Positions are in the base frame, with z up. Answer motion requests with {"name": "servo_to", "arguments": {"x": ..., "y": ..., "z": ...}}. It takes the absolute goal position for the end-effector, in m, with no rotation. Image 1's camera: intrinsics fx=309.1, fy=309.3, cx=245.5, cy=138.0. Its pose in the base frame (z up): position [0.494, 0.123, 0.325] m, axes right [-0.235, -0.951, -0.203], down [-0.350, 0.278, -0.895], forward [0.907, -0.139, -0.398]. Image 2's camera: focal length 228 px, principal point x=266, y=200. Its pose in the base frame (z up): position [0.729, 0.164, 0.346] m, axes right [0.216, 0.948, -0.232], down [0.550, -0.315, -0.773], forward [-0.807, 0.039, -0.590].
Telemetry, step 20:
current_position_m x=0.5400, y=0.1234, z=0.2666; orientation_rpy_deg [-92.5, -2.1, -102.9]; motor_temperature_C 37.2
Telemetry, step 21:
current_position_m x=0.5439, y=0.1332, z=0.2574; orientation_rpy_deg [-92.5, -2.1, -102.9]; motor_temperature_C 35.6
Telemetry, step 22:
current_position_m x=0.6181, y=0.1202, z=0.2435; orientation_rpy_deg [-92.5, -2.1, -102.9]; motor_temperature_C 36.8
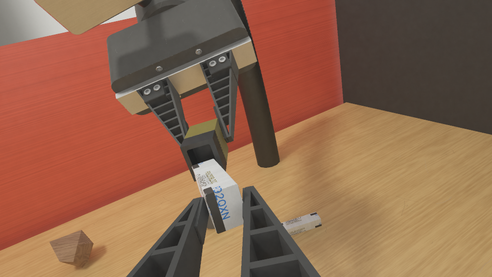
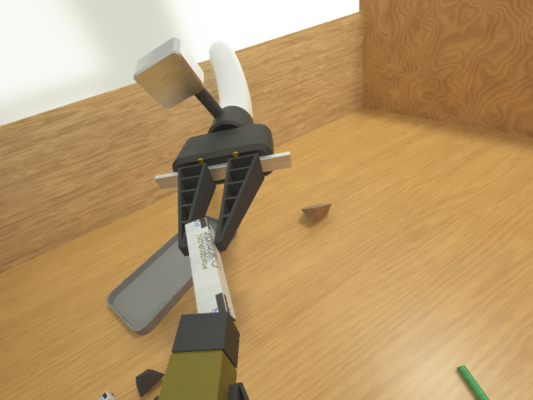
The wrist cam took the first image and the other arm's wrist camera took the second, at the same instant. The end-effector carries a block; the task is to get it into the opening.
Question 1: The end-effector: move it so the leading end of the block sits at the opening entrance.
{"name": "servo_to", "arguments": {"x": 0.6231, "y": 0.1199, "z": 0.2519}}
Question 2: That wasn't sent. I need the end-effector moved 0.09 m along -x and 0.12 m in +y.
{"name": "servo_to", "arguments": {"x": 0.5281, "y": 0.2402, "z": 0.2435}}
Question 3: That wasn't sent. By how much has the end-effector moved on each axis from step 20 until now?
x=0.0781, y=-0.0032, z=-0.0231
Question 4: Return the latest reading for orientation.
[-92.5, -2.1, -102.9]
